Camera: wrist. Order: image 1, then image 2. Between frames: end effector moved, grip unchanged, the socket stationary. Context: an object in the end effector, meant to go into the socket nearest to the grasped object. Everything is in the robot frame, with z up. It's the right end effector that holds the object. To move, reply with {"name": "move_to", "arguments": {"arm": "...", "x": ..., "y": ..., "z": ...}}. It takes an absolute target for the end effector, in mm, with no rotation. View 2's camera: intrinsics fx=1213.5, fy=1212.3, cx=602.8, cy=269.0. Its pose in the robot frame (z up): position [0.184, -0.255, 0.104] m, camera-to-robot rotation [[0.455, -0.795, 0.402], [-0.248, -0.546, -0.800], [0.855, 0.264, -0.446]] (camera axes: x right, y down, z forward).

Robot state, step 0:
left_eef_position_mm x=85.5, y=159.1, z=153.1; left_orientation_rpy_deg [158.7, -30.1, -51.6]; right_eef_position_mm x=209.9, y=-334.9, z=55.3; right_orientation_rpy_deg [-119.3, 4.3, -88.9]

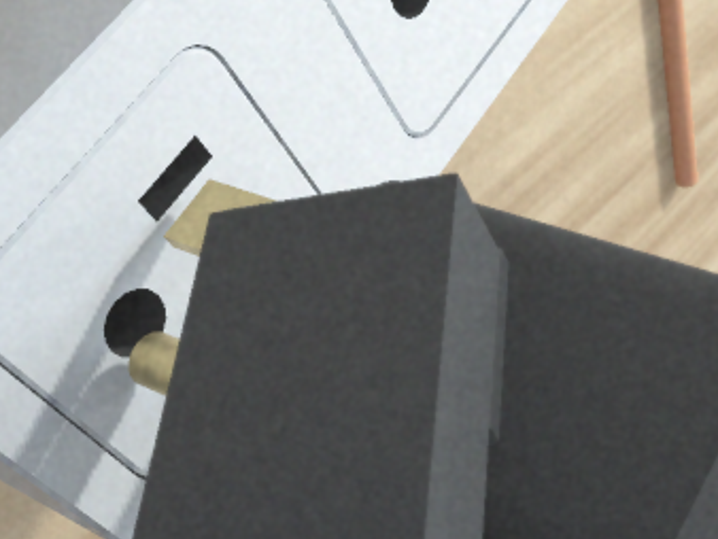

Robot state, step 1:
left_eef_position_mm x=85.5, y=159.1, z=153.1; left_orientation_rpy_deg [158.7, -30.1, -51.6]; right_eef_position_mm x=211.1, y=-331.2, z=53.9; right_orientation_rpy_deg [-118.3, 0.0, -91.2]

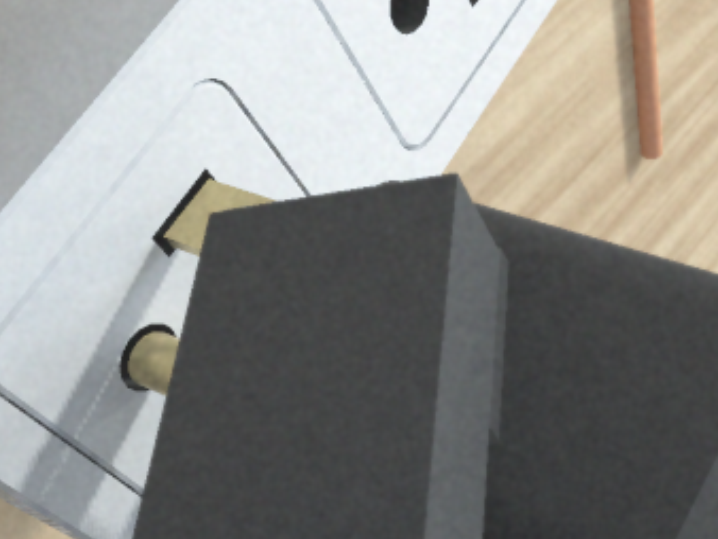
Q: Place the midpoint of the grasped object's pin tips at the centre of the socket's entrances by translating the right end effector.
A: {"name": "move_to", "arguments": {"arm": "right", "x": 211.2, "y": -331.5, "z": 53.7}}
